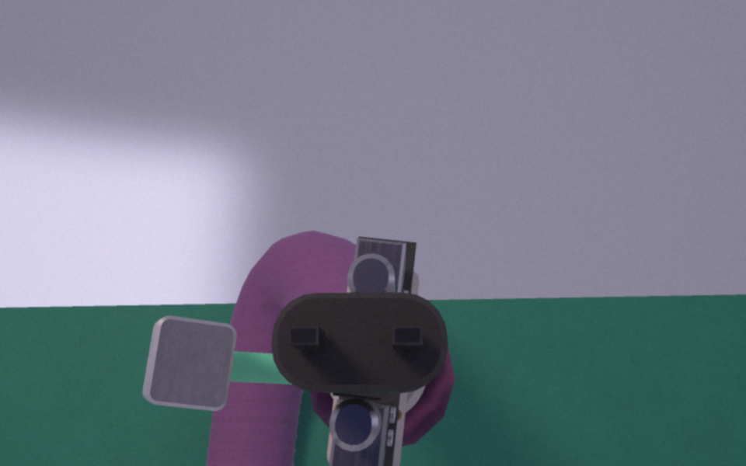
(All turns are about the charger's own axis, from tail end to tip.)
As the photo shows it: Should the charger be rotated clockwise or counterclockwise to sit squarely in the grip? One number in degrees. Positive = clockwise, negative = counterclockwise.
7
